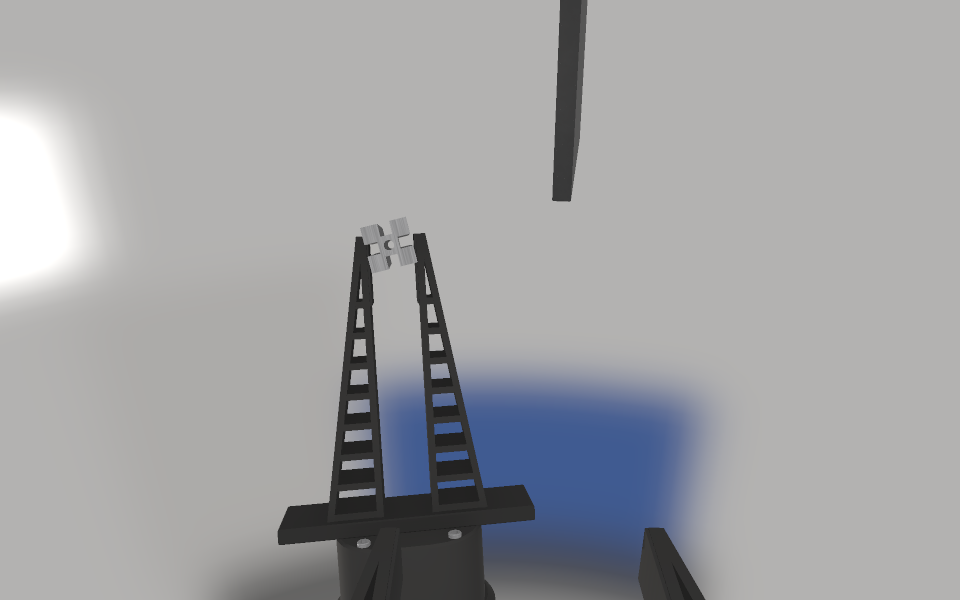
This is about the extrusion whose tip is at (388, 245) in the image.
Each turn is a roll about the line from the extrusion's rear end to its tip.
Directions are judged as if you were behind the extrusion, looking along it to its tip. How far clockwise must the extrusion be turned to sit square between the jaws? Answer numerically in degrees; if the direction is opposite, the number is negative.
-11
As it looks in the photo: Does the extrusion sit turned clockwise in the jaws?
no
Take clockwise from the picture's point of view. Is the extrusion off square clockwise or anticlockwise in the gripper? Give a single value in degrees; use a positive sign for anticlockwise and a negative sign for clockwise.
11
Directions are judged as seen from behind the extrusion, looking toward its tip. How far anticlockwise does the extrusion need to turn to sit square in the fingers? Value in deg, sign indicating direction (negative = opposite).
11
